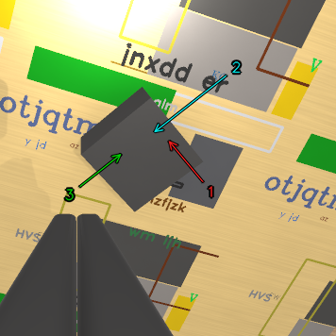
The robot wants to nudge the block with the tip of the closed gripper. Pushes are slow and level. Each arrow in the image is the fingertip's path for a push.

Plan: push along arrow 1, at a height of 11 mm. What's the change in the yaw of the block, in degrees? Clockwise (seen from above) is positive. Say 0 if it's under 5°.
-22
